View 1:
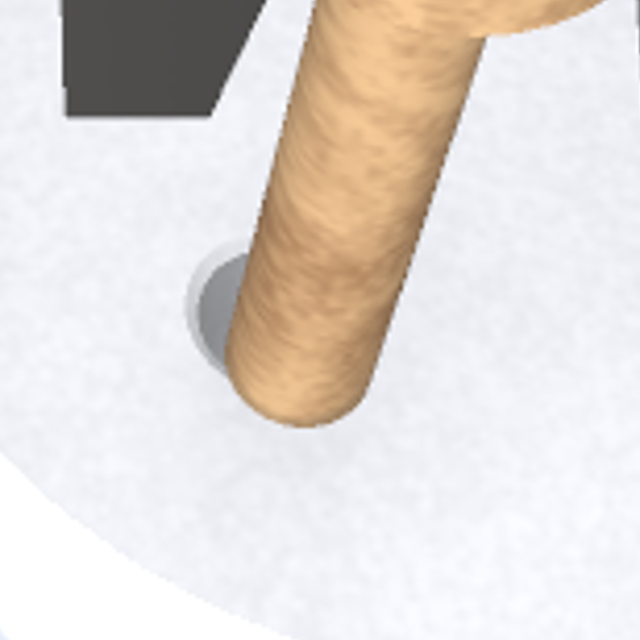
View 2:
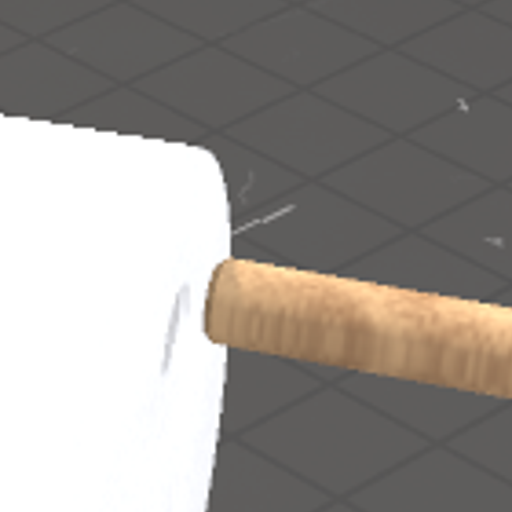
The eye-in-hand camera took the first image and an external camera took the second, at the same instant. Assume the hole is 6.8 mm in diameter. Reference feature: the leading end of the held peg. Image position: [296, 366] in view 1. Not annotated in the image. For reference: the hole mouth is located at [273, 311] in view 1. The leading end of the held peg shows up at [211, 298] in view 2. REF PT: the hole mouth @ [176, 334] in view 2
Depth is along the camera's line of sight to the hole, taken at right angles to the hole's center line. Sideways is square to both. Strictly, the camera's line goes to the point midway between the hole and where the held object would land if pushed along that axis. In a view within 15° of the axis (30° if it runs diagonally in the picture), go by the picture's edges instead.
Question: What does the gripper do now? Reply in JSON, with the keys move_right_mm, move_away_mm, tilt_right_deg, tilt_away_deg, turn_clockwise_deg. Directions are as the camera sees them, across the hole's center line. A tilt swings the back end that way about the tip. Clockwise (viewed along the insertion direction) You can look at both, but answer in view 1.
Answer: {"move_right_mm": -1.7, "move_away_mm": 3.5, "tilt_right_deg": 1, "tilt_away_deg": -1, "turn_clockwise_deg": 0}
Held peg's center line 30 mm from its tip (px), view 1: [397, 28]
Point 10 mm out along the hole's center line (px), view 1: [305, 213]
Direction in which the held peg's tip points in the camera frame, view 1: [0.00, 0.53, 0.85]
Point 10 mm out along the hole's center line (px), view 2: [305, 357]
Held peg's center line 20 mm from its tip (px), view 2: [473, 346]
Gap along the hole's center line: 2.5 mm
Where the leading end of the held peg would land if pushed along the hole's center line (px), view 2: [179, 293]
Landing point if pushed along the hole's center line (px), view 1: [288, 389]
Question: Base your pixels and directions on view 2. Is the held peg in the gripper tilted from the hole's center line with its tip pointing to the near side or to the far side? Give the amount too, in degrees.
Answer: Near side, 1°
